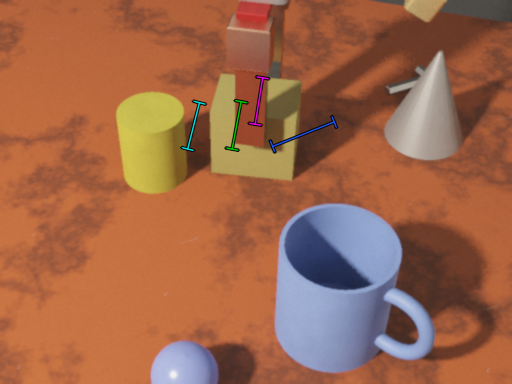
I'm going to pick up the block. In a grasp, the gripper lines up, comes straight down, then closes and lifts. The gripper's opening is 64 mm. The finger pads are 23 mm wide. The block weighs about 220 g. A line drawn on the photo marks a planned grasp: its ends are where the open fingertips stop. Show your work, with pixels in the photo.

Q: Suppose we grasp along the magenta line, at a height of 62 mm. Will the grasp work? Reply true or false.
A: Open fingertips: [255, 124] and [262, 77]
Way in: clear.
The fingers overlap it by 3 mm from their tips.
Width at the pads: 54 mm
Once gripped, the pads press on it head-on.
Weight: about 220 g
Center of mass: [256, 127], 2 mm horizontally from the middle of where it's gripped
The pads can hold that.
Answer: true
